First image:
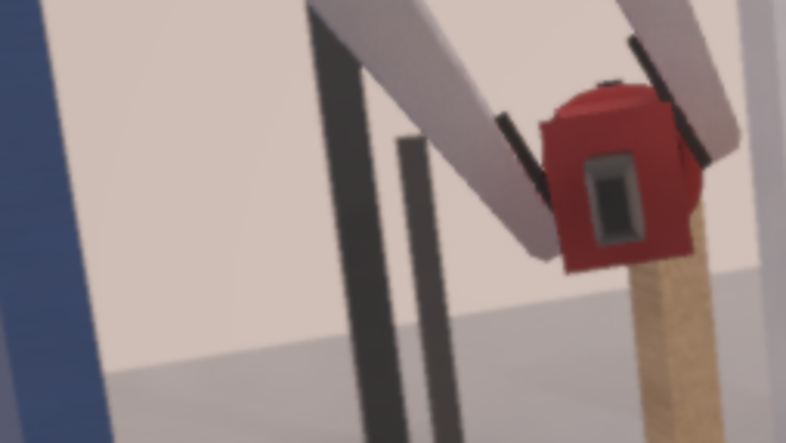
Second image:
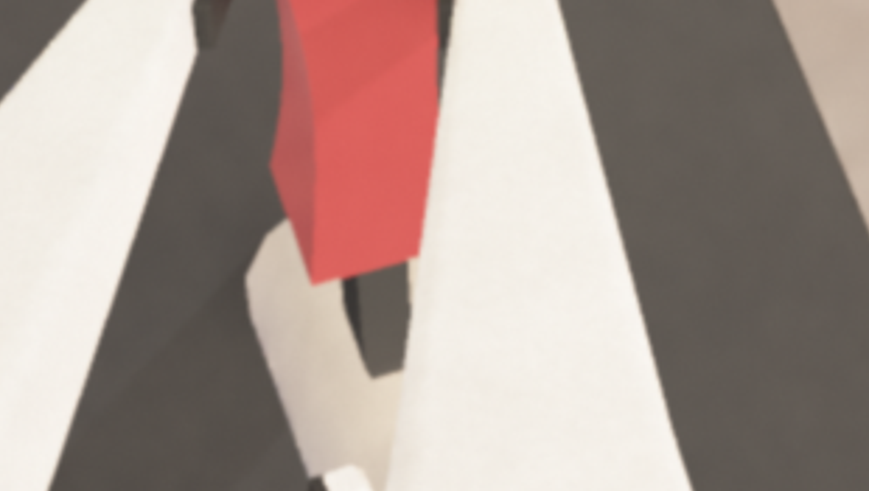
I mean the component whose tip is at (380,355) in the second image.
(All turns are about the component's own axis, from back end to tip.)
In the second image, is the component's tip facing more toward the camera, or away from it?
Away

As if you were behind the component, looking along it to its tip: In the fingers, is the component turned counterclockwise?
Yes
